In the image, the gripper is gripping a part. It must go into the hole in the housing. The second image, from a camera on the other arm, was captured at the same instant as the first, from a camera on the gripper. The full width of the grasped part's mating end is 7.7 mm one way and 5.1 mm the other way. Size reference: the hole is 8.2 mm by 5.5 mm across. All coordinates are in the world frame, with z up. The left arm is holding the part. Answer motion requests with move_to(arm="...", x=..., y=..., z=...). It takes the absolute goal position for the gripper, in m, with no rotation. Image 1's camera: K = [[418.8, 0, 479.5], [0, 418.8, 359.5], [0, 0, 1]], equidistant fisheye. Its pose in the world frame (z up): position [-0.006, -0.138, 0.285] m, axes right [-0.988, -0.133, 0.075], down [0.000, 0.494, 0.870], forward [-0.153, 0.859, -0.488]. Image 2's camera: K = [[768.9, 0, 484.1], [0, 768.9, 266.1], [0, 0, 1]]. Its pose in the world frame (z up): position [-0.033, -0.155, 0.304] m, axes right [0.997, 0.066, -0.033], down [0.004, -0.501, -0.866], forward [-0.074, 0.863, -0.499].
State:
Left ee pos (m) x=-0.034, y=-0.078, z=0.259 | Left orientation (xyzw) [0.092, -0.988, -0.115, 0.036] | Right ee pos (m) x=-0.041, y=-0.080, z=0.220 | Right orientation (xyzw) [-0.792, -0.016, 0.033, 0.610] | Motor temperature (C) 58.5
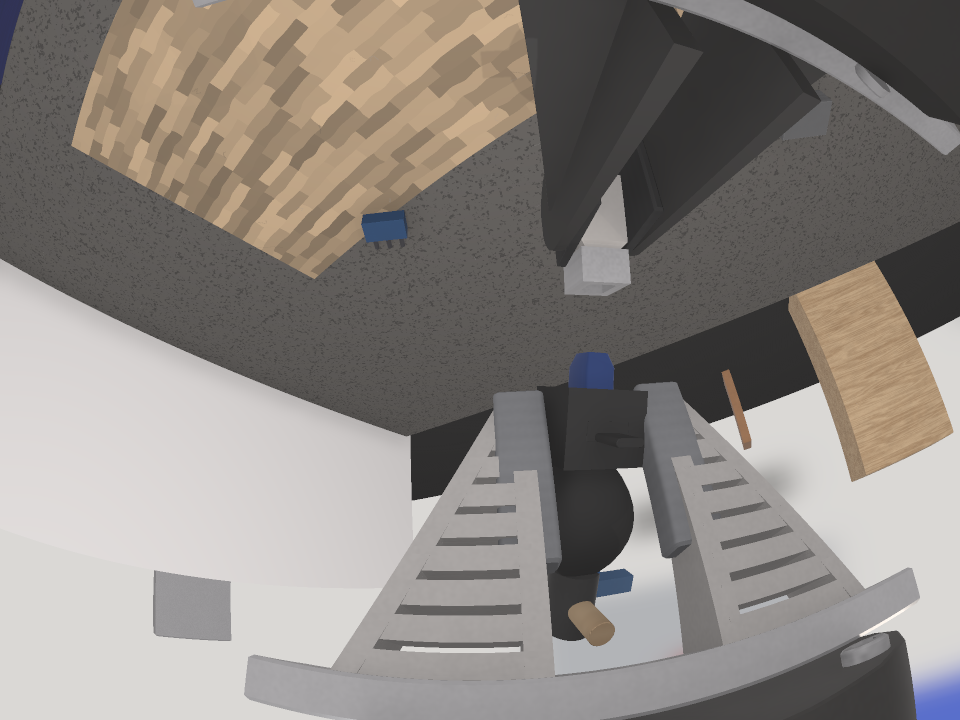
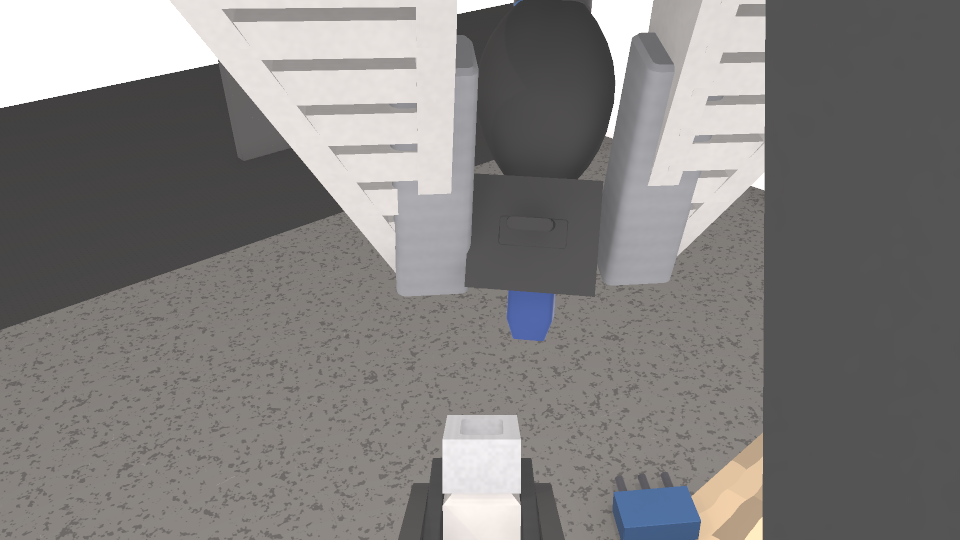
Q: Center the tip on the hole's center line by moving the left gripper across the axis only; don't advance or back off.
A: move_to(arm="left", x=-0.040, y=-0.068, z=0.254)
